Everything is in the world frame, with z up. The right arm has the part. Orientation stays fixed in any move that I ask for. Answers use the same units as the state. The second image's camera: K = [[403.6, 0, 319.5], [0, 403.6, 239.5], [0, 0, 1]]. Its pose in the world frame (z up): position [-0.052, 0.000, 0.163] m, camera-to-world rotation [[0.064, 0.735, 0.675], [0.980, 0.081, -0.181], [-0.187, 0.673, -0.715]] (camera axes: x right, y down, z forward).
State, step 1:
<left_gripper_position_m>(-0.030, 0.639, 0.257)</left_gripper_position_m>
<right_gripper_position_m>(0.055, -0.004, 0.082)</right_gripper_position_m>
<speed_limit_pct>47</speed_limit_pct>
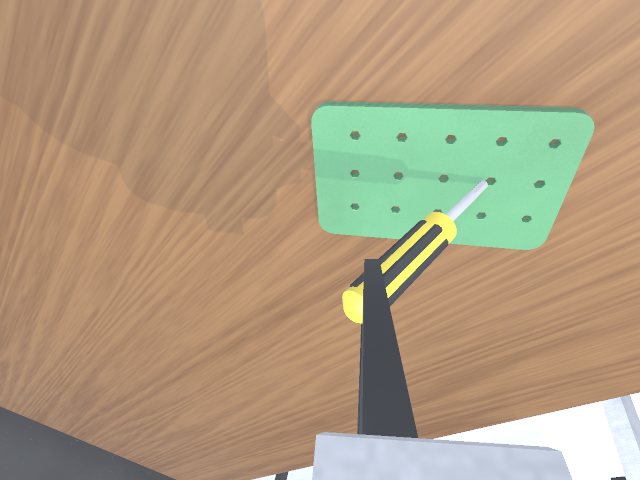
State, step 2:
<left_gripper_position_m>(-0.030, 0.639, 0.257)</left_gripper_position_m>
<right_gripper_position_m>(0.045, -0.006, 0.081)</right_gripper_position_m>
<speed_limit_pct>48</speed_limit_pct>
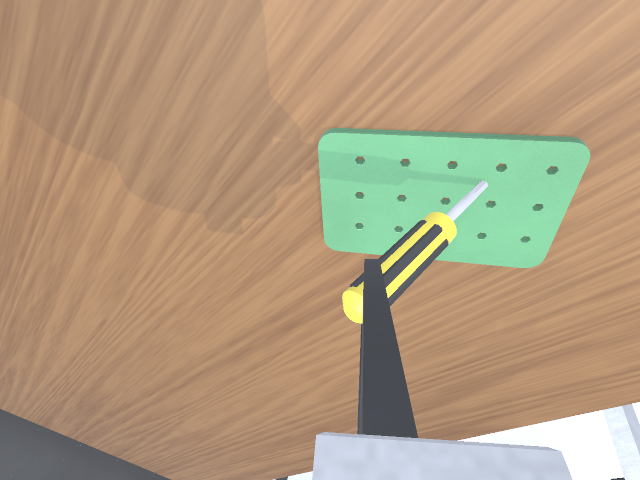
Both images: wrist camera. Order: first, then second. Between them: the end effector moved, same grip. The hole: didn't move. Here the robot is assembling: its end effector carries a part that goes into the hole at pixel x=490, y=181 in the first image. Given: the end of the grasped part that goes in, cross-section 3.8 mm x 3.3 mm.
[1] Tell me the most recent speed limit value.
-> 48%
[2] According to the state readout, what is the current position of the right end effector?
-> (0.045, -0.006, 0.081)
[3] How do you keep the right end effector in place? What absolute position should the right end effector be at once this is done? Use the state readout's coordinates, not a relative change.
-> (0.045, -0.006, 0.081)
